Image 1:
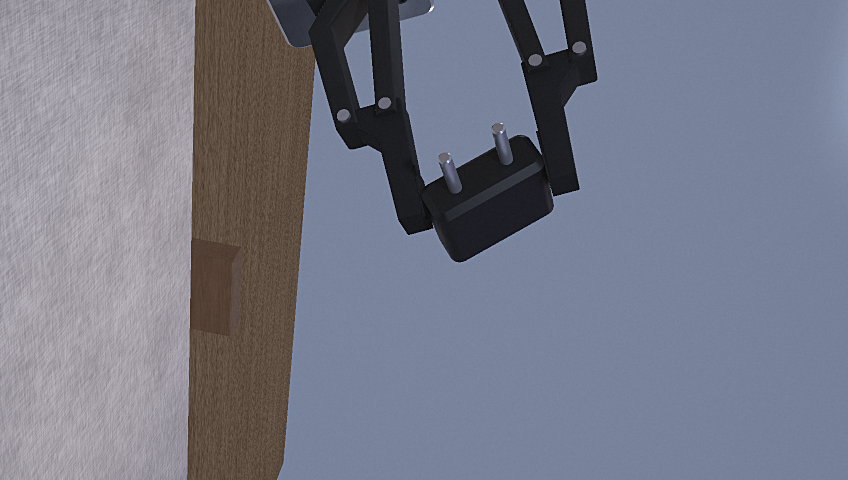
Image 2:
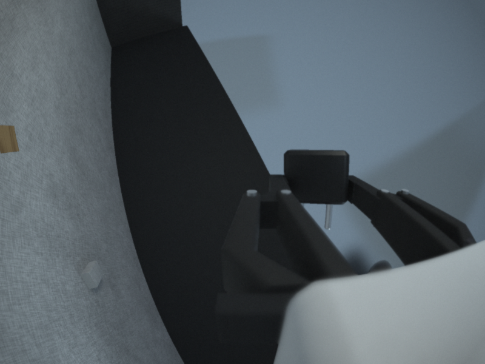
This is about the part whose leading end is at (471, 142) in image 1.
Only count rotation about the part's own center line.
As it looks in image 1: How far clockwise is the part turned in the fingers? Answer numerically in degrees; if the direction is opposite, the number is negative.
-18
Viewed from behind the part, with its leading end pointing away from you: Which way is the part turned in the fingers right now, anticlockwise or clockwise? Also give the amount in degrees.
clockwise, 18°
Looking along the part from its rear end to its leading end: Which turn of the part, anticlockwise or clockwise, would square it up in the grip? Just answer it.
anticlockwise
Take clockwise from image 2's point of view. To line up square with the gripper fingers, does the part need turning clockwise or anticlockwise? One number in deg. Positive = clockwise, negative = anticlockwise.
-18
